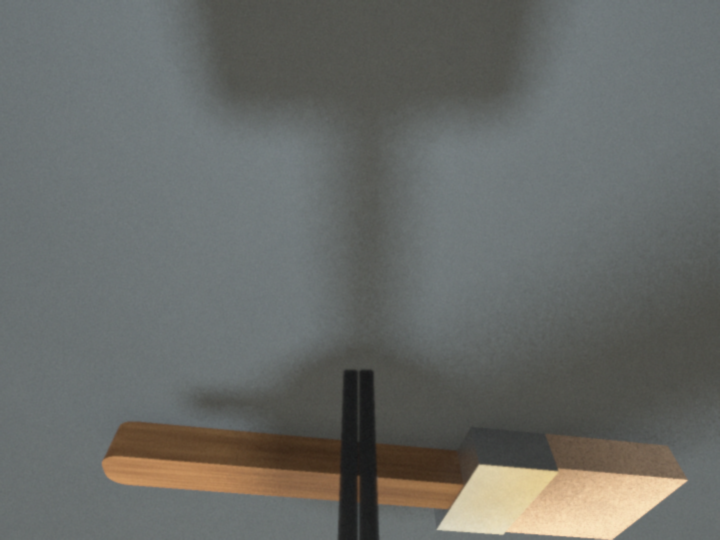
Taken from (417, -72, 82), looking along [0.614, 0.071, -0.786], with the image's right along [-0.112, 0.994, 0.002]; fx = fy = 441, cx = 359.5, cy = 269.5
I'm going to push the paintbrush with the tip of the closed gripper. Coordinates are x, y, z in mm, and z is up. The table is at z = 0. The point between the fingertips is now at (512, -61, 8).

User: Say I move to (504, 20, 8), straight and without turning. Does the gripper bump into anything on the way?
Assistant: No

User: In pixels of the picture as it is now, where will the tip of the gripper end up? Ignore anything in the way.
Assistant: (664, 384)
